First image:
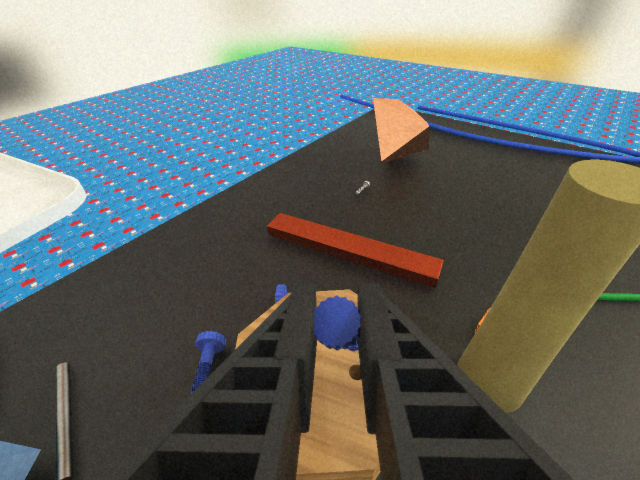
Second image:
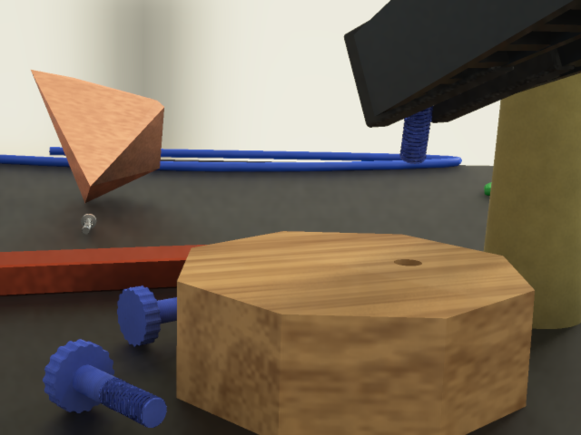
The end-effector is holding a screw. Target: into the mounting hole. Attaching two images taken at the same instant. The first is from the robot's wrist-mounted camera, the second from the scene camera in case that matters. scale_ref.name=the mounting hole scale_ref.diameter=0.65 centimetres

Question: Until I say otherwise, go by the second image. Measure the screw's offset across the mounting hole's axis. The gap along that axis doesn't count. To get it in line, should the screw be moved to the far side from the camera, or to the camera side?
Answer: To the far side from the camera, 2.7 mm.
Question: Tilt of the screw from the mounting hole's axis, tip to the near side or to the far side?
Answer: far side
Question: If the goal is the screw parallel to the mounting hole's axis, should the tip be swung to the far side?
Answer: no
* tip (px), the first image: (353, 342)
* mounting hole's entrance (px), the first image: (357, 372)
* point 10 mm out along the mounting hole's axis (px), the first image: (357, 359)
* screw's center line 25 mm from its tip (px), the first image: (337, 323)
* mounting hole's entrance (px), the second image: (407, 262)
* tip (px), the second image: (412, 157)
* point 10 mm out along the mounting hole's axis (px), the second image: (410, 220)
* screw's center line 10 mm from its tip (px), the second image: (418, 117)
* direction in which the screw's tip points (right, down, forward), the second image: [-0.05, 0.84, 0.55]
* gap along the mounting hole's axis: 24.7 mm
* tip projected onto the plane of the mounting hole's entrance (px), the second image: (406, 265)
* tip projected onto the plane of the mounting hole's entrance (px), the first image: (351, 376)
